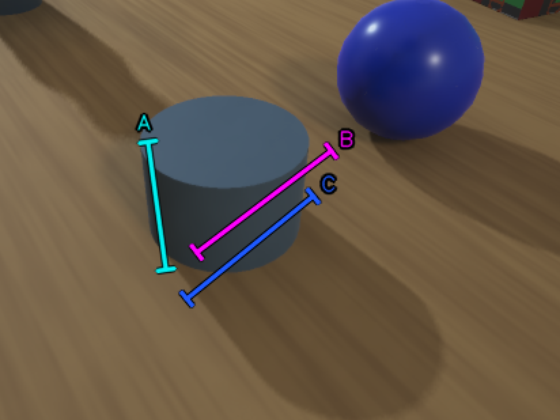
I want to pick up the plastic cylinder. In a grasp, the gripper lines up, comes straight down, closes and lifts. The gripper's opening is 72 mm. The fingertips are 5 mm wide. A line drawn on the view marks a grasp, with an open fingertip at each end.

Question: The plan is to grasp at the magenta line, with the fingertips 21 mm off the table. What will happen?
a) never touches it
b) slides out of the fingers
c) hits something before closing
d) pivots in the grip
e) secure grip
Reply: b
